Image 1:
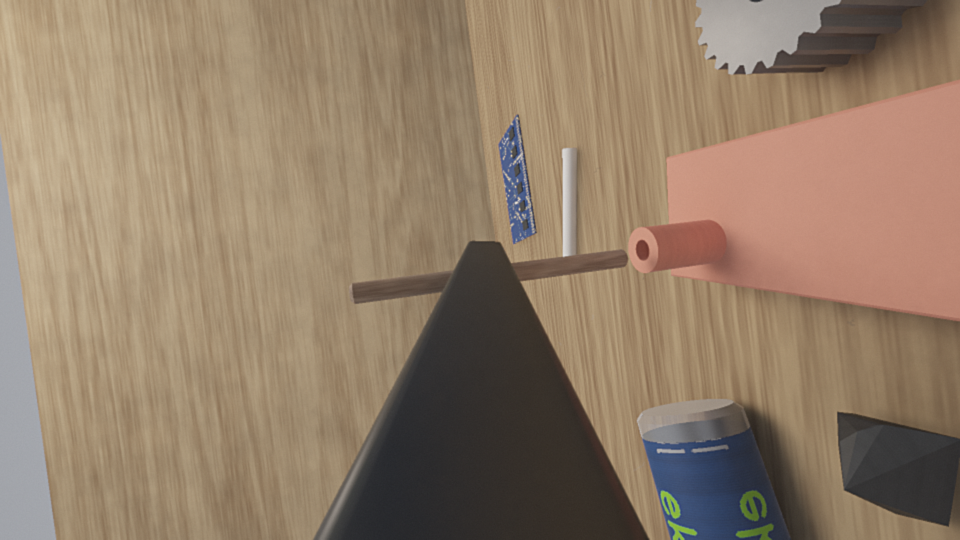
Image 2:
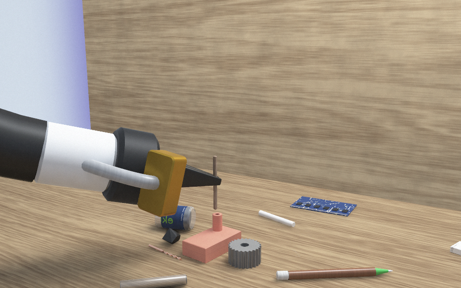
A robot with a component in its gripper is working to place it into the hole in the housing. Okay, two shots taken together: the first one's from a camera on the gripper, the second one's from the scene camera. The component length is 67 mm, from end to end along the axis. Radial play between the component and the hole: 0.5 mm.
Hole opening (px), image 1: [642, 250]
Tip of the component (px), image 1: [624, 258]
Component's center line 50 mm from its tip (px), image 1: [427, 283]
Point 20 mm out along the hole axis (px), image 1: [572, 259]
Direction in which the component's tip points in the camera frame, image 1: [0.97, -0.12, 0.21]
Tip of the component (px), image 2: [215, 209]
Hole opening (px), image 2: [217, 214]
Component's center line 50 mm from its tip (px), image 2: [215, 169]
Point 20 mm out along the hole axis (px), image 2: [217, 198]
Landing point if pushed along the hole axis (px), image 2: [215, 214]
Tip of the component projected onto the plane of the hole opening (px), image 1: [647, 254]

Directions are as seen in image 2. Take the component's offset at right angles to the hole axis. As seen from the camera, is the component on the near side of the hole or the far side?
near

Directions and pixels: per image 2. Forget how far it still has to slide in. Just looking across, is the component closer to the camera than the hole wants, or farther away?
closer

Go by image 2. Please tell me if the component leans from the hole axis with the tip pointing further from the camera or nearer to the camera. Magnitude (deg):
Further, 0.1 degrees

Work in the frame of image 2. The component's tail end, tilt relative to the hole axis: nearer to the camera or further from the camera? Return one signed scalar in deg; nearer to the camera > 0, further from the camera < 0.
0.1

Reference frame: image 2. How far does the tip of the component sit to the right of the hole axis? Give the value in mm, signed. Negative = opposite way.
-2.1

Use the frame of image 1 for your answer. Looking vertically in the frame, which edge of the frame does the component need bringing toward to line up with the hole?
The top edge
